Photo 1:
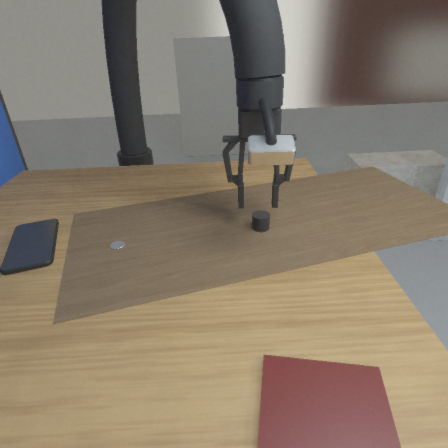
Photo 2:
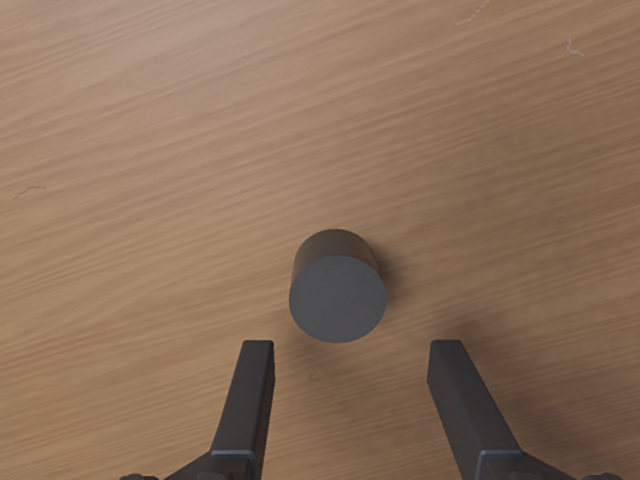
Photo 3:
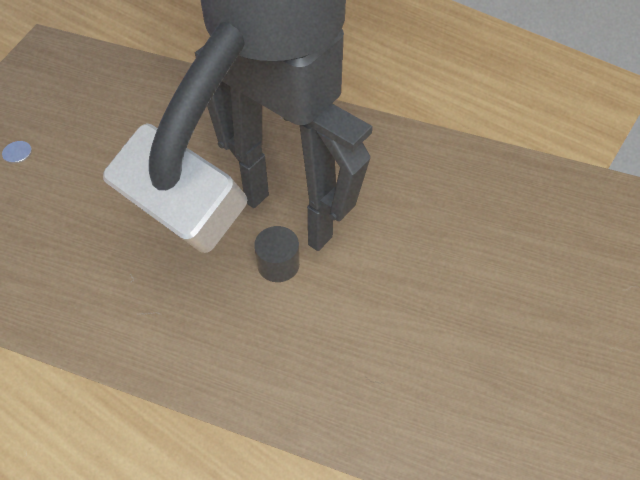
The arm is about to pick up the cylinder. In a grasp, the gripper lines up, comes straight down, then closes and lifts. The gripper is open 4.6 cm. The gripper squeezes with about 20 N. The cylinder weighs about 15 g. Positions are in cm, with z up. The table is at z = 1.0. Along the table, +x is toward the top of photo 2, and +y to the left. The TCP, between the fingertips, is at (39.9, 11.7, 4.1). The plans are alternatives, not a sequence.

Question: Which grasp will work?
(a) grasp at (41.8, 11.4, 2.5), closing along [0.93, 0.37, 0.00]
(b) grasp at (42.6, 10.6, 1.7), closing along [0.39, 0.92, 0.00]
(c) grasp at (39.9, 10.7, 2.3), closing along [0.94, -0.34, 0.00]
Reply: (a)

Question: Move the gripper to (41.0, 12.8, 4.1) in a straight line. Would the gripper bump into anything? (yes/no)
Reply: no

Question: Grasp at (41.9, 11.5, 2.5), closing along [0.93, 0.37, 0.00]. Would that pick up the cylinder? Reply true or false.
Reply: true
